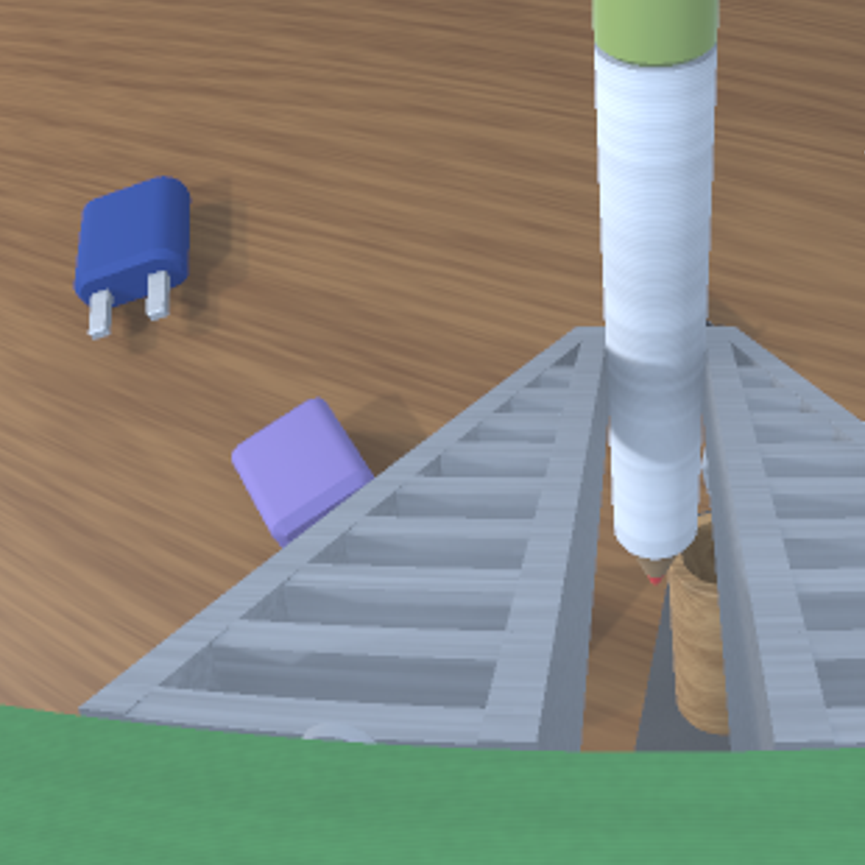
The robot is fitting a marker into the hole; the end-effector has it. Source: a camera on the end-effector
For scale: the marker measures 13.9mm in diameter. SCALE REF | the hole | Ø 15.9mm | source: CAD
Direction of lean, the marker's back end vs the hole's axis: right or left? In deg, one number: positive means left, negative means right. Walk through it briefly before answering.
Leading end at [655, 581]
50 mm back along its center line: [655, 384]
If it were straight, that would be at [639, 365]
The difference has a component of 16.4 px right
At about 6.86 px/mm, that's 16.4 / 6.86 = 2.4 mm
Its back end leans asin(2.4 / 50) = 3° that way, so its leading end points left
Answer: -3
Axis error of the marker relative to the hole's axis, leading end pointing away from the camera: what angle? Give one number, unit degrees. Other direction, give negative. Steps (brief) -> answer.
Leading end at [655, 581]
50 mm back along its center line: [655, 384]
If it were straight, that would be at [639, 365]
The difference has a component of 18.6 px towards the camera
At about 4.38 px/mm, that's 18.6 / 4.38 = 4.2 mm
Its back end leans asin(4.2 / 50) = 5° that way, so its leading end points away from the camera
Answer: 5
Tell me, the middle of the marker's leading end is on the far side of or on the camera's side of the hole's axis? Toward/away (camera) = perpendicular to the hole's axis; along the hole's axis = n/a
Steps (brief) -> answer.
Leading end at [655, 581], hole at [724, 551]
Gap along the axis ≈ 1.2 mm
Pushed straight in, it lands at [656, 586]
Its miss has a component of 31.5 px towards the camera
Scale that way ≈ 4.19 px/mm
Offset = 31.5 / 4.19 = 7.5 mm
Answer: Camera's side
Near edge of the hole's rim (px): [726, 584]
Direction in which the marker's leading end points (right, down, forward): [0.00, 0.72, 0.70]
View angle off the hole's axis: 41°
